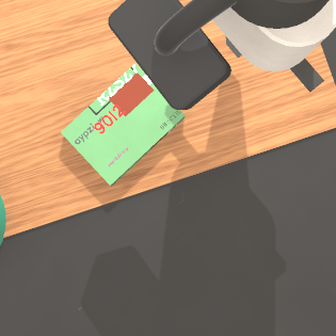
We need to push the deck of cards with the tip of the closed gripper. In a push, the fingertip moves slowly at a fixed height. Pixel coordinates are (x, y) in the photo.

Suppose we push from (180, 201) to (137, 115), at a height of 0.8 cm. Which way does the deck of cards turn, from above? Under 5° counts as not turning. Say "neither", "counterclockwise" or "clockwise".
counterclockwise
